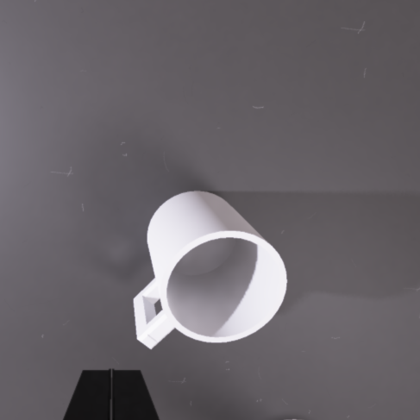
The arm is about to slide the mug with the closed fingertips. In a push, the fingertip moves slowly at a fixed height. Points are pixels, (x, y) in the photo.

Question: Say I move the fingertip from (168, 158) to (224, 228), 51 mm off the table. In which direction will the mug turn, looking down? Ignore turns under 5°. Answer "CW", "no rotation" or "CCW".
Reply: CW
